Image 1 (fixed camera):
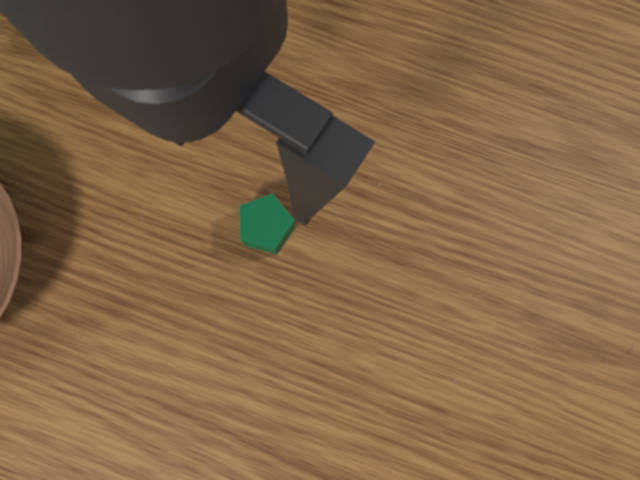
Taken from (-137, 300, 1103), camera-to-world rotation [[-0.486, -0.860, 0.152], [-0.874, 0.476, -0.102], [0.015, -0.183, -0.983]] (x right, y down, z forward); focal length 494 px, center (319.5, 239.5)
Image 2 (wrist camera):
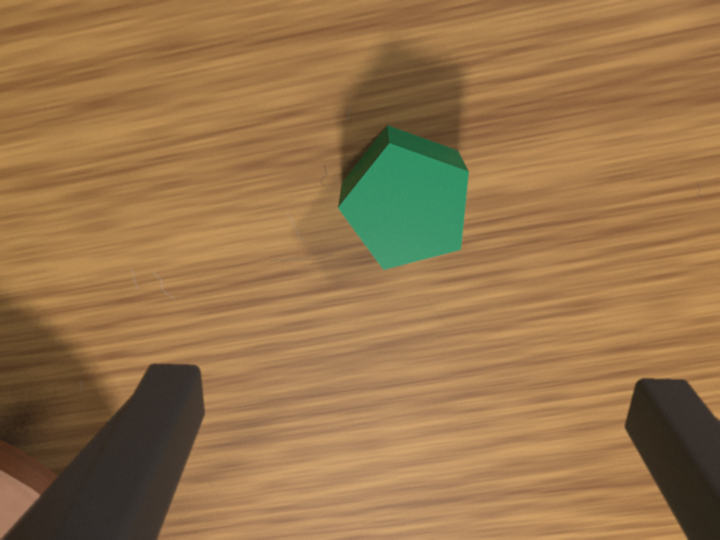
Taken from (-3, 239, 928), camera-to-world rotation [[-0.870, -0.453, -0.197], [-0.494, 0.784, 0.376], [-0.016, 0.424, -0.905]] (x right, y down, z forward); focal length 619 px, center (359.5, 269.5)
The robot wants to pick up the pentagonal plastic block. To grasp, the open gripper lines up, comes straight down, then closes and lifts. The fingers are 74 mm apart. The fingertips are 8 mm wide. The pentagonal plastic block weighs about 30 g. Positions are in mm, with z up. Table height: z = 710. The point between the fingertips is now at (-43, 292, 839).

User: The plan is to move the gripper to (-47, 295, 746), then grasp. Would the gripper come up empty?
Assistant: Yes.

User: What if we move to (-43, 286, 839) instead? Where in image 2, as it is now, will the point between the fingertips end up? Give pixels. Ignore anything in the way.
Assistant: (435, 371)

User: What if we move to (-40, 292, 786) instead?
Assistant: (390, 262)

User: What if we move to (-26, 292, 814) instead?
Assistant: (336, 287)
